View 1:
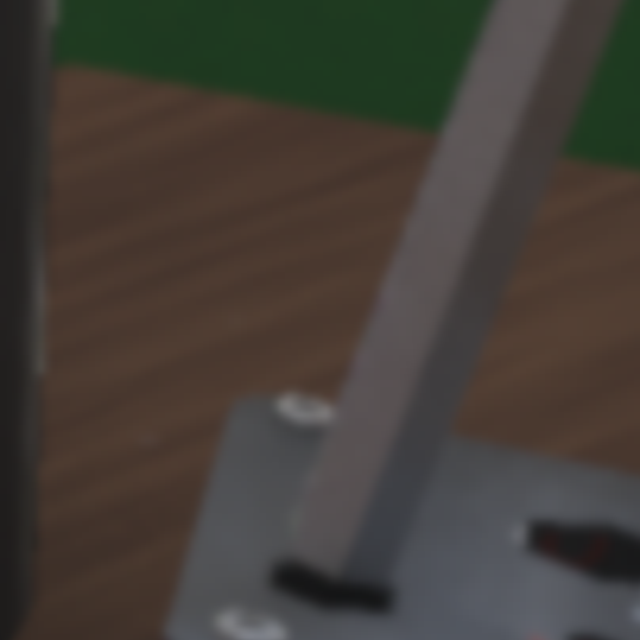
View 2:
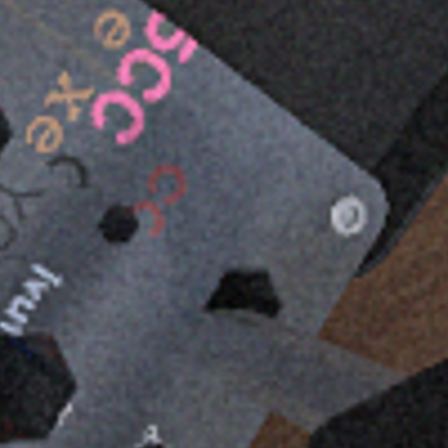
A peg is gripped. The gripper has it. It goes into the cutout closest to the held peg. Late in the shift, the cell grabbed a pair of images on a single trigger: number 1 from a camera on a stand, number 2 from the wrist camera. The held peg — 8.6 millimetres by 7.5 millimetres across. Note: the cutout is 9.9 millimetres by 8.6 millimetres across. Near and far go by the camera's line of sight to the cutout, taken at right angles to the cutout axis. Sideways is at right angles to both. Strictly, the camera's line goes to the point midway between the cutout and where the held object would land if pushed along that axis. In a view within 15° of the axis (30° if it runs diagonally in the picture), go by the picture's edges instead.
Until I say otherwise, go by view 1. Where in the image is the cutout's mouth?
(330, 586)
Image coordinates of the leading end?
(337, 558)
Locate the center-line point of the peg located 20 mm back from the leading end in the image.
(437, 304)
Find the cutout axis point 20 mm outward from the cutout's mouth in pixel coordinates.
(394, 320)
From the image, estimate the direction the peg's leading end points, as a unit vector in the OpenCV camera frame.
[-0.27, 0.86, 0.43]
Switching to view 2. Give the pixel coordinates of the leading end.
(227, 341)
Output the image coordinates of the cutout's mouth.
(244, 307)
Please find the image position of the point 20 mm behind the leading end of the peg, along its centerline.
(295, 375)
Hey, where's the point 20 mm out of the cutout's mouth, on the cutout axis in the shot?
(332, 351)
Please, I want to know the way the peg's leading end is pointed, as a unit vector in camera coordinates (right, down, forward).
[-0.48, -0.18, 0.86]
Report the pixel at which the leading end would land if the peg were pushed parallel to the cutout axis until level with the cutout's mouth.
(224, 340)
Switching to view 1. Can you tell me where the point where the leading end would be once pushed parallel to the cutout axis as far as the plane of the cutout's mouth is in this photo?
(335, 567)
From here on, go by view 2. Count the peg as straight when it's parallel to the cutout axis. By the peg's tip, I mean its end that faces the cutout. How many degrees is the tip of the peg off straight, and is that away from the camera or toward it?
7°, away from the camera
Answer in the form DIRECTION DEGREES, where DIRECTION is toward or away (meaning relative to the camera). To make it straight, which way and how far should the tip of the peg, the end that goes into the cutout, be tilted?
toward 7
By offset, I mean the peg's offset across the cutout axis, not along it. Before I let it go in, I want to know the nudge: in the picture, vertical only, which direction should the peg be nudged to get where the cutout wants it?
Up
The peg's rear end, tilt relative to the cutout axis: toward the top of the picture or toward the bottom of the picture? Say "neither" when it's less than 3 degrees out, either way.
neither
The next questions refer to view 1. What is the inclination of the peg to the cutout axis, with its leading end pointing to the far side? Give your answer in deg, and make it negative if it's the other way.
1
